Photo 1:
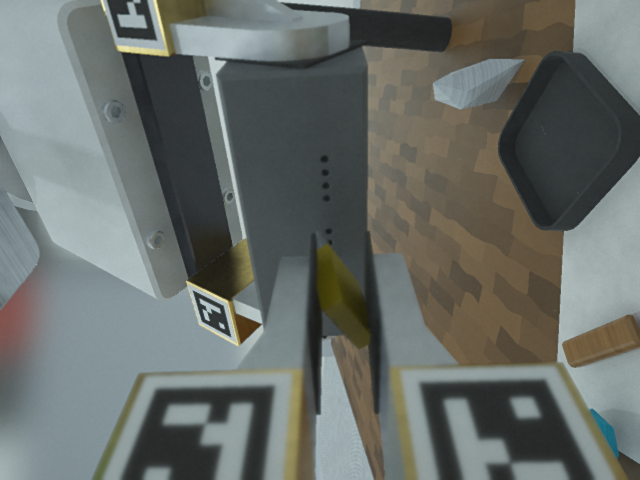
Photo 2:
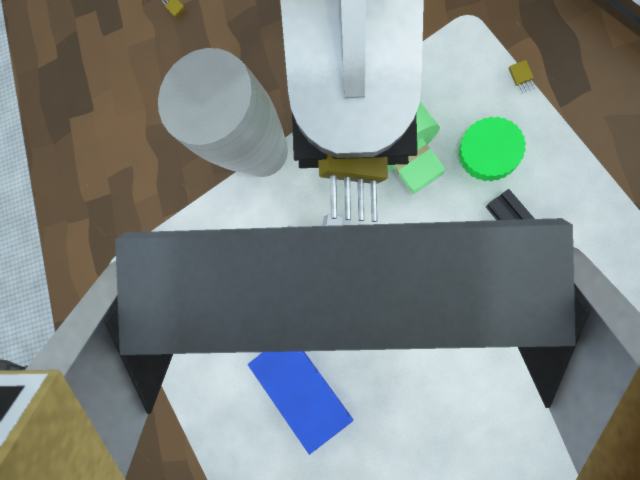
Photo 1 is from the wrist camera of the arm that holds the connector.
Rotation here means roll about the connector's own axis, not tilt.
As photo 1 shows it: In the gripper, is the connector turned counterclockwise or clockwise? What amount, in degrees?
Counterclockwise, 28°
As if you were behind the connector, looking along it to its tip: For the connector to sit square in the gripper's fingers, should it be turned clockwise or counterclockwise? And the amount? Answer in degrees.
Clockwise, 28°
